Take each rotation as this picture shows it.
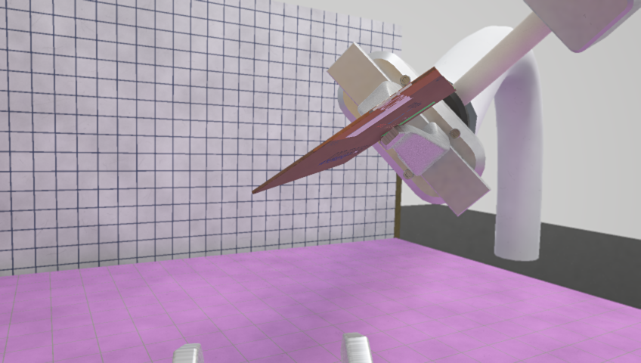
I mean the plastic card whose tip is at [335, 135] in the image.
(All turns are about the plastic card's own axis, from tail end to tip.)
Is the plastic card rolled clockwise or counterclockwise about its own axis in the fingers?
Clockwise
